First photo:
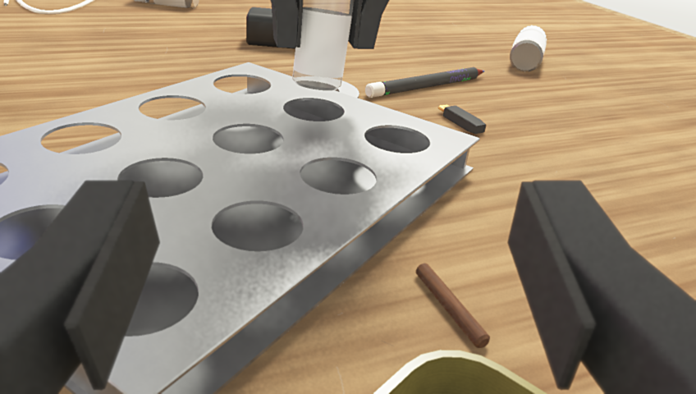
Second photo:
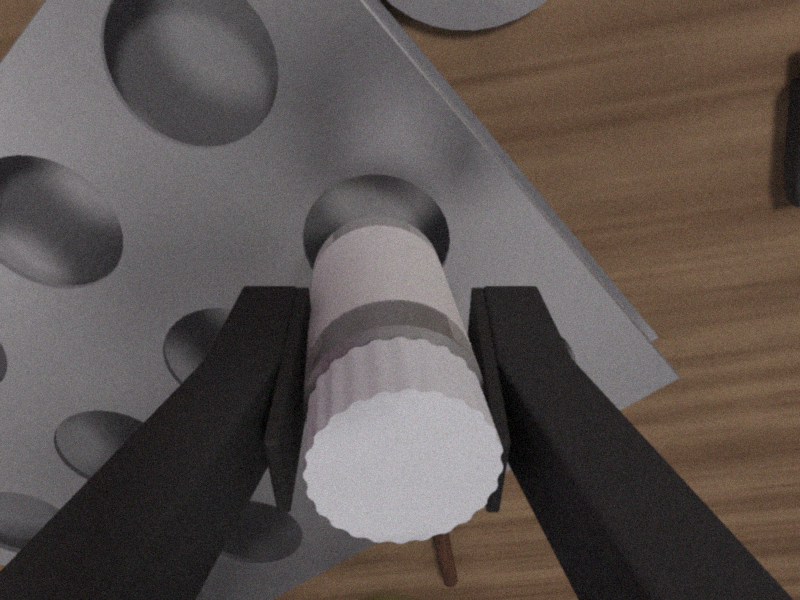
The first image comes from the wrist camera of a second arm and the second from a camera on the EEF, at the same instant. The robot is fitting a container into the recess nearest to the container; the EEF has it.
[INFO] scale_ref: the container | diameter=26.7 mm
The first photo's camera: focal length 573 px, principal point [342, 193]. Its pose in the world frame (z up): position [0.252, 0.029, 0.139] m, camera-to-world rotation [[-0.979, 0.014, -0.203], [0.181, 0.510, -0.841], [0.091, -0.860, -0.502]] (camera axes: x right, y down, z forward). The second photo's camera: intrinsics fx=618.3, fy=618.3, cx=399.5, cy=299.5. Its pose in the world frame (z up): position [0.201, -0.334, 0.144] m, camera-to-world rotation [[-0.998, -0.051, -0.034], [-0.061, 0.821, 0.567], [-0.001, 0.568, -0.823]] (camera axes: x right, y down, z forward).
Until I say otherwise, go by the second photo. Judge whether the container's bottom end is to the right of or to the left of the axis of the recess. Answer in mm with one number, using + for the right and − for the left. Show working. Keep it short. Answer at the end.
Leading end at [376, 272], recess at [376, 243]
Gap along the axis ≈ 13.5 mm
Pushed straight in, it lands at [378, 241]
Its miss has a component of 2.1 px to the right
Scale that way ≈ 4.34 px/mm
Offset = 2.1 / 4.34 = 0.5 mm
Answer: +0.5

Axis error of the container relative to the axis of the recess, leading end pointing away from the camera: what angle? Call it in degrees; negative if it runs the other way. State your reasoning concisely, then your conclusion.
Leading end at [376, 272]
50 mm back along its center line: [397, 420]
If it were straight, that would be at [365, 455]
The difference has a component of 33.0 px nearer to the camera
At about 4.85 px/mm, that's 33.0 / 4.85 = 6.8 mm
Its back end leans asin(6.8 / 50) = 8° that way, so its leading end points further from the camera
Answer: +8
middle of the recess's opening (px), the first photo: [313, 109]
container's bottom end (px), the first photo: [316, 85]
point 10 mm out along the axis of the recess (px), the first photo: [315, 91]
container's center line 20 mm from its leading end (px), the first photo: [321, 48]
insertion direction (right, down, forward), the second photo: [0.00, -0.57, 0.82]
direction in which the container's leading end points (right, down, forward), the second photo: [-0.09, -0.45, 0.89]
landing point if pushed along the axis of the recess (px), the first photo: [314, 108]
